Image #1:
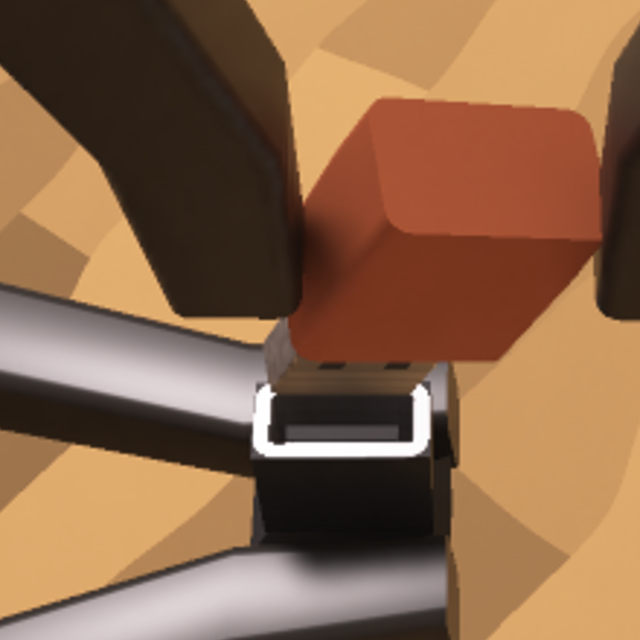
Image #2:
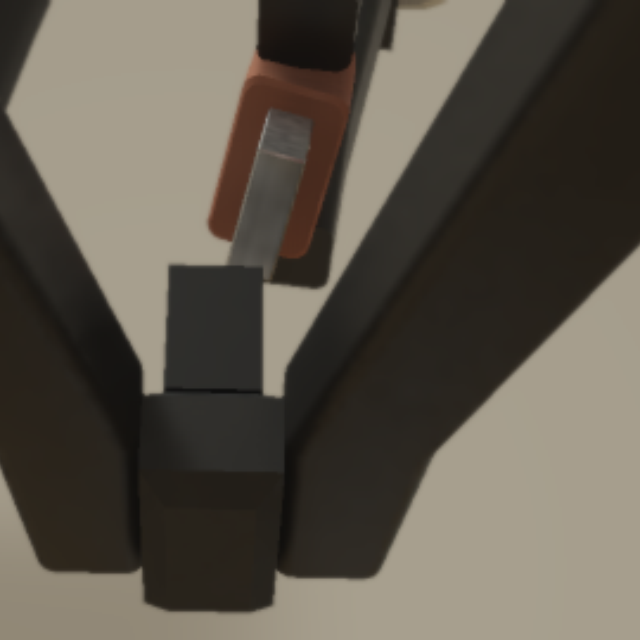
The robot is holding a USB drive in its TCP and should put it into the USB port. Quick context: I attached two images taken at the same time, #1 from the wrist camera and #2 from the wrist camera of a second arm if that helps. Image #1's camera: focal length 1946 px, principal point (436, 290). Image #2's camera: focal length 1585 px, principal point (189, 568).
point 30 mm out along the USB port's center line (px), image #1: (317, 201)
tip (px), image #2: (264, 217)
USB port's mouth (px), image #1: (341, 419)

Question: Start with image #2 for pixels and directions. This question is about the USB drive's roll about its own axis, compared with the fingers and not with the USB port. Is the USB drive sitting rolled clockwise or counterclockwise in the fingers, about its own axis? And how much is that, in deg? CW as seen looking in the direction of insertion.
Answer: 10.3° counterclockwise
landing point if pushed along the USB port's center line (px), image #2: (264, 335)
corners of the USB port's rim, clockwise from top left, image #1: (270, 394), (415, 393), (414, 444), (267, 444)
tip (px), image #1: (337, 369)

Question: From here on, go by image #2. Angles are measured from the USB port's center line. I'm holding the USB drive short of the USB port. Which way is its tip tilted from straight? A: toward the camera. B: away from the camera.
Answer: A

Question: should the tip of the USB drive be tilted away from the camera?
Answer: yes
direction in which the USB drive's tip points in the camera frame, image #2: [-0.13, 0.55, -0.83]

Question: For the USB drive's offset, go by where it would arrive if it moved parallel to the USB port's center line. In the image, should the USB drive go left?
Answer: Yes

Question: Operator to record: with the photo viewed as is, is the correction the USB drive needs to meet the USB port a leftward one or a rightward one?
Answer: Leftward
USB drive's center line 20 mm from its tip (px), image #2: (282, 144)

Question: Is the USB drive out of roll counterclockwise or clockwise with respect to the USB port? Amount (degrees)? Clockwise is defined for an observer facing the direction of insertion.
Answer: 11.6° counterclockwise

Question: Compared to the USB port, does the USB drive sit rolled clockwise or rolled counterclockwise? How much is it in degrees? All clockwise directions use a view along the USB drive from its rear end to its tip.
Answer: 11.6° counterclockwise
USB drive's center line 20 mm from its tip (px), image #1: (429, 250)
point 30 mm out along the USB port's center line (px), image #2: (220, 93)

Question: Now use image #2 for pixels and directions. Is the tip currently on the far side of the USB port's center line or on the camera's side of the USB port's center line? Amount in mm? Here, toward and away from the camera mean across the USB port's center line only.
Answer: 1 mm to the far side
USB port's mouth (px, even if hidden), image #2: (214, 328)
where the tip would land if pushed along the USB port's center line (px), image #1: (348, 461)

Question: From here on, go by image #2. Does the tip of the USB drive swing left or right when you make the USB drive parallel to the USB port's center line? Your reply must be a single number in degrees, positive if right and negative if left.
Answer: 5.8
